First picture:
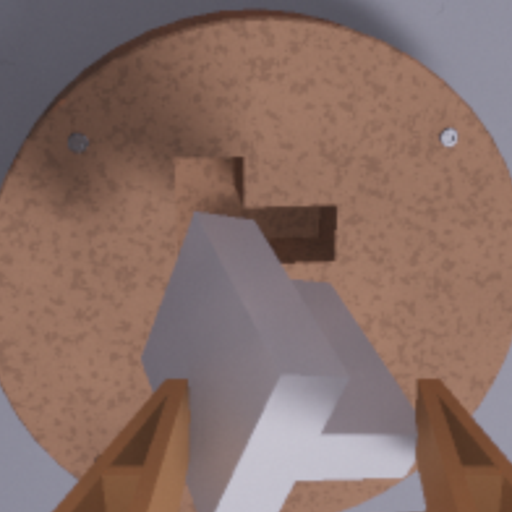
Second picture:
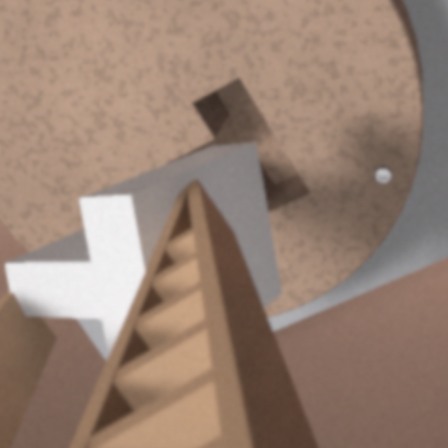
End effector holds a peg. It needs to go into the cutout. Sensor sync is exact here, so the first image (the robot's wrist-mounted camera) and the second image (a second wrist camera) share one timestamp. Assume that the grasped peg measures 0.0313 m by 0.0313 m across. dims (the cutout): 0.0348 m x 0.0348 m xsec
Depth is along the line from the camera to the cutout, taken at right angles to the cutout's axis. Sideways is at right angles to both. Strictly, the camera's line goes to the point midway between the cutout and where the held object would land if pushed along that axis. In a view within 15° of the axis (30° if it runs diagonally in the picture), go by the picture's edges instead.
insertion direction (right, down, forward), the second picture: [0.15, -0.29, 0.94]
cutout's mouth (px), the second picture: x=218, y=165
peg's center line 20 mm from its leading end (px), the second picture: x=146, y=252
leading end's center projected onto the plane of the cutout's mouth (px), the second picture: x=240, y=154
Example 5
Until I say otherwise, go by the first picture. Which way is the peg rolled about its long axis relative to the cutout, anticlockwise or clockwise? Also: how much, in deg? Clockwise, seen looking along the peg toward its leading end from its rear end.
16.9° clockwise
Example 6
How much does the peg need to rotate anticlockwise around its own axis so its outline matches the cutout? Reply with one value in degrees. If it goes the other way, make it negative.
16.9
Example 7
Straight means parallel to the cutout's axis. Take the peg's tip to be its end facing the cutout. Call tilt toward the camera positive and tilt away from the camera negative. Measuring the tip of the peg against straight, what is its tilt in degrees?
+20.1°
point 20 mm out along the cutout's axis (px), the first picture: x=272, y=268
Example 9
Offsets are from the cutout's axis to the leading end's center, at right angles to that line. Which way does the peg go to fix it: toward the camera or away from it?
Away from the camera, 3 mm.
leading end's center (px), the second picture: x=205, y=220
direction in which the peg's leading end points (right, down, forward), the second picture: [0.47, -0.12, 0.88]
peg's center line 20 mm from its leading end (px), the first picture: x=287, y=370
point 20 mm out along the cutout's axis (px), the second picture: x=197, y=200
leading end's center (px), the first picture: x=247, y=296
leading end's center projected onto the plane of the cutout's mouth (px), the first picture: x=226, y=236
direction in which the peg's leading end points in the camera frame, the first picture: [-0.37, -0.62, 0.69]
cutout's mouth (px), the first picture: x=257, y=236
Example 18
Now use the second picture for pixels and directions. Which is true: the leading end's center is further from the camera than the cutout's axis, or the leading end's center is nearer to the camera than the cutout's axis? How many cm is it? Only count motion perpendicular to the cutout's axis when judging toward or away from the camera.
0.6 cm nearer
